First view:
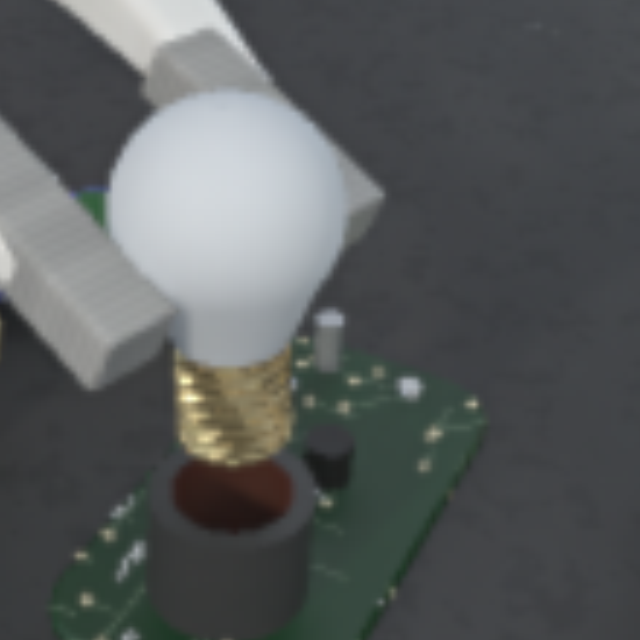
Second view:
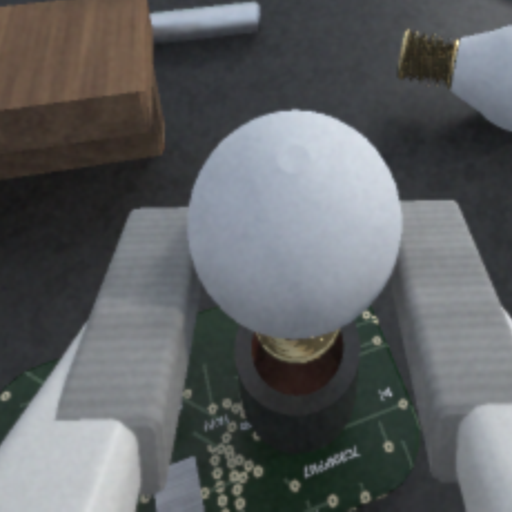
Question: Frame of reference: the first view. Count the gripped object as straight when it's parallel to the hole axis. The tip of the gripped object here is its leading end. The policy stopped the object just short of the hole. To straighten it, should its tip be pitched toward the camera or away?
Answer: Its tip should be pitched away from the camera.
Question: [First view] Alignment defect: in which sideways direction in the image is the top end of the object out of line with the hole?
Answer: Left
